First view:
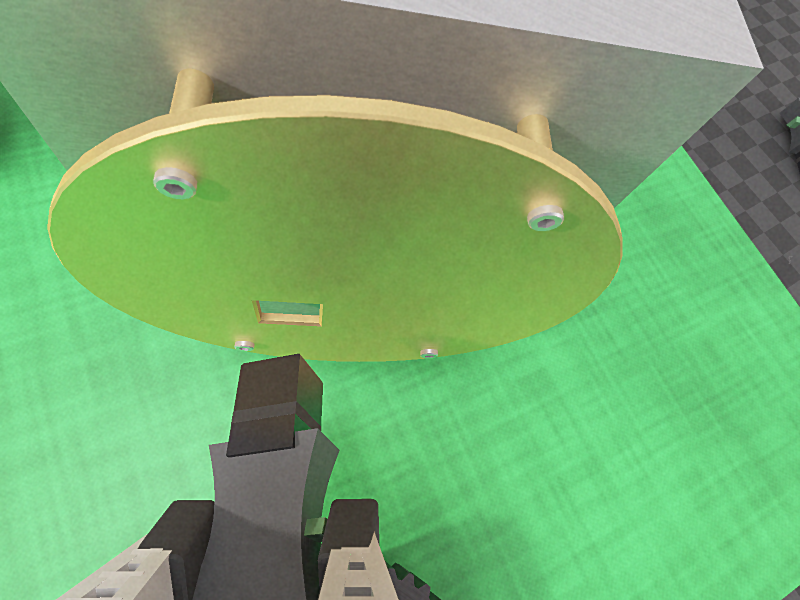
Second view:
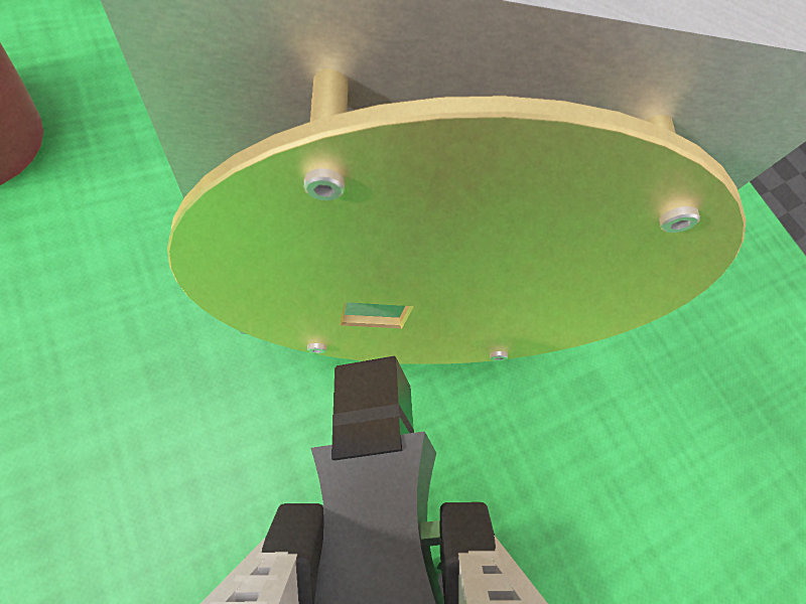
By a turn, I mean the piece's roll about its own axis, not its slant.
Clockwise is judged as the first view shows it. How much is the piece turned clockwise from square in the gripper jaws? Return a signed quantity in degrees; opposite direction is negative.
-12

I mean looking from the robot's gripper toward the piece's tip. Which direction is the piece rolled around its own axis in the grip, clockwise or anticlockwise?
anticlockwise

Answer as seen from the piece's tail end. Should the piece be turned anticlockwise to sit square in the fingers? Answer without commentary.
no

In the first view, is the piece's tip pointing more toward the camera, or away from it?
away
